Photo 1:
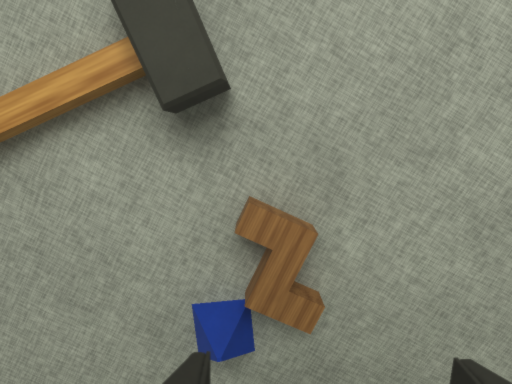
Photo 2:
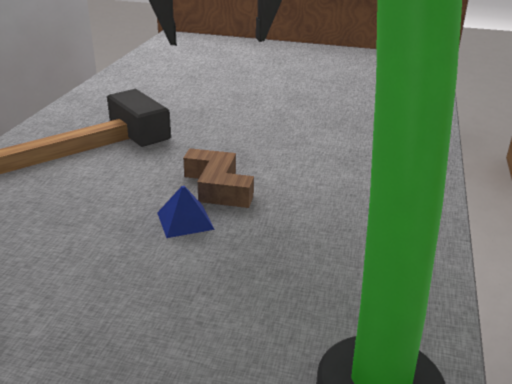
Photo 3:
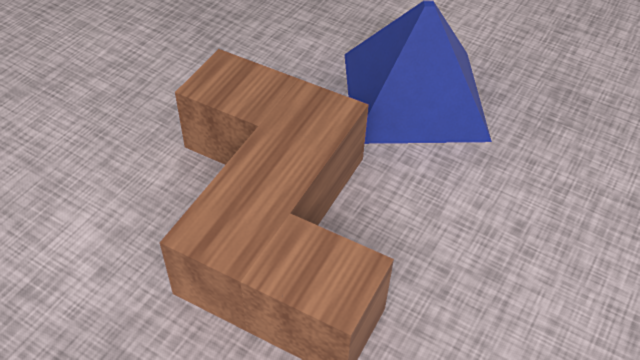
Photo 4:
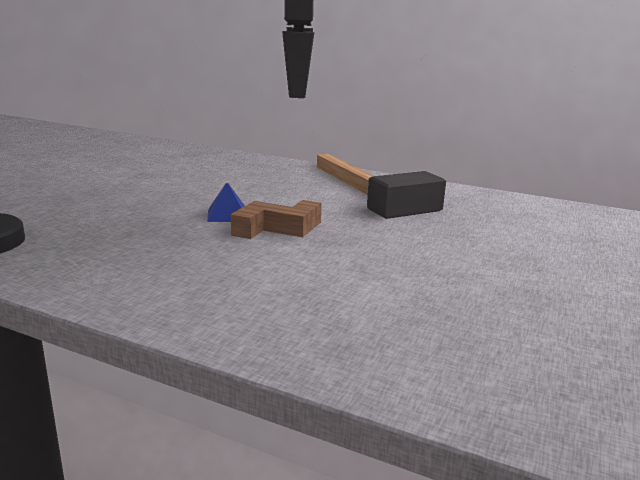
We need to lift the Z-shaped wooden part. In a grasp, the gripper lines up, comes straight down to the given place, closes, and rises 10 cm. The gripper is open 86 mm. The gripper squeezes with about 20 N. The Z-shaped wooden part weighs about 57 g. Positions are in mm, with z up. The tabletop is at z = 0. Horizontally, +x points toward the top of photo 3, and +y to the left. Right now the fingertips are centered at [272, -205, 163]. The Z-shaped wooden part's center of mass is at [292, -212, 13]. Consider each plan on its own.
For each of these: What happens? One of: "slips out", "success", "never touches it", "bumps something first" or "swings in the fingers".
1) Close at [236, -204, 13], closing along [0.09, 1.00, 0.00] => slips out
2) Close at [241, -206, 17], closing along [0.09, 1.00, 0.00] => slips out
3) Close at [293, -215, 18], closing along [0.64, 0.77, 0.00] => bumps something first
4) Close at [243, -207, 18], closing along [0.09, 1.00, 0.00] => slips out
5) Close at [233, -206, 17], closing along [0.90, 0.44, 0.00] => bumps something first
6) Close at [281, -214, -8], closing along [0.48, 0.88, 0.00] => bumps something first
